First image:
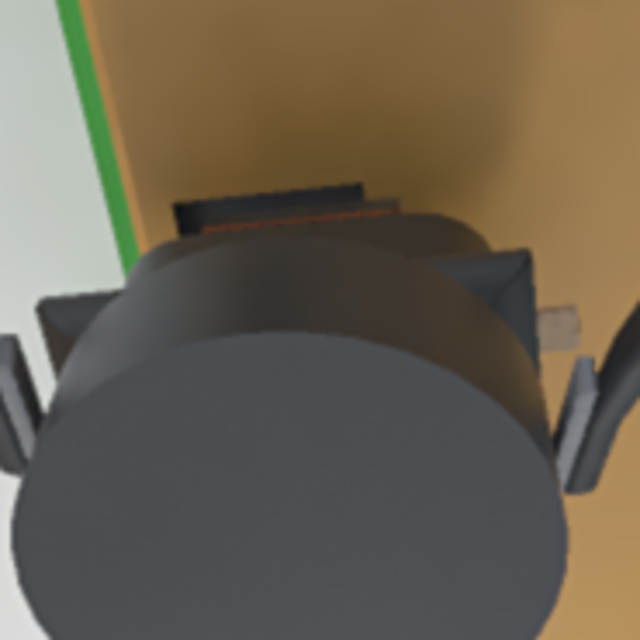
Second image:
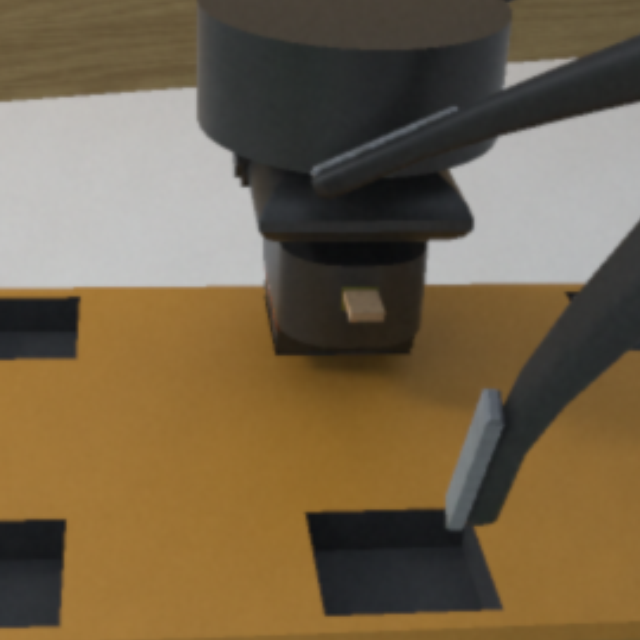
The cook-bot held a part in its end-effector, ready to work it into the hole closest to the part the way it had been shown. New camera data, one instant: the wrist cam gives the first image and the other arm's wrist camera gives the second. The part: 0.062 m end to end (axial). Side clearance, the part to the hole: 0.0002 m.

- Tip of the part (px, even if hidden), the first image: [317, 288]
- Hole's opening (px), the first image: [282, 278]
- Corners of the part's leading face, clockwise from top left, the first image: [213, 216], [395, 197], [415, 355], [245, 372]
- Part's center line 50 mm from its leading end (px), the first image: [298, 493]
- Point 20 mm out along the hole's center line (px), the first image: [272, 347]
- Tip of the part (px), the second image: [336, 322]
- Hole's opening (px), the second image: [335, 323]
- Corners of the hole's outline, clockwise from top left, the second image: [263, 294], [389, 293], [411, 353], [275, 355]
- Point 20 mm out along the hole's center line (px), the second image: [340, 231]
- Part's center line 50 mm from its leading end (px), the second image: [350, 70]
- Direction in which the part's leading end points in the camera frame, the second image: [-0.04, 0.84, 0.54]
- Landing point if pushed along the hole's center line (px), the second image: [335, 335]
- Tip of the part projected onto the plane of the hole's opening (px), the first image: [318, 278]
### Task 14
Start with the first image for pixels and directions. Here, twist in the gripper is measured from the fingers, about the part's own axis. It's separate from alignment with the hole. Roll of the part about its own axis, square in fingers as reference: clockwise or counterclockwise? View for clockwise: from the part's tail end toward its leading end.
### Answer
Counterclockwise
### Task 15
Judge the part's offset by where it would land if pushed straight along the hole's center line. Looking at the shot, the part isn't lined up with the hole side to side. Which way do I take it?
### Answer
Left
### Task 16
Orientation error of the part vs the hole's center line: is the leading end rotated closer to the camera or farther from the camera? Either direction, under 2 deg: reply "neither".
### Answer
neither
